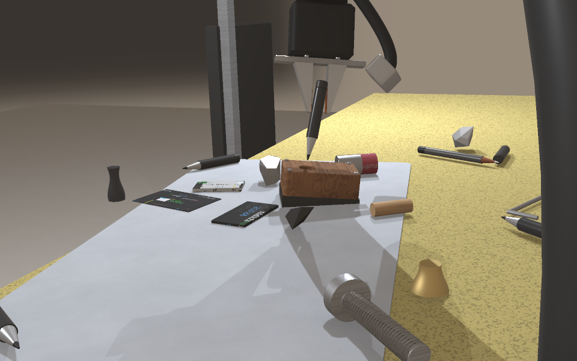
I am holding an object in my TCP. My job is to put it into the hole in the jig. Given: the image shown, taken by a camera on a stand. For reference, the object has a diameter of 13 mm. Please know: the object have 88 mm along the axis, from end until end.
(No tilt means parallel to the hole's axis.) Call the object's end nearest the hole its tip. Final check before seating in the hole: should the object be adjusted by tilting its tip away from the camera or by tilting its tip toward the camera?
It should be adjusted by tilting its tip 15° away from the camera.
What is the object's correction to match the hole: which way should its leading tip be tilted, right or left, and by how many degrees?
Right, 6 degrees
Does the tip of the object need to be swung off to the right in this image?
Yes.
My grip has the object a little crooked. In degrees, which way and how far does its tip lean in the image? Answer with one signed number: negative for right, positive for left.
6°
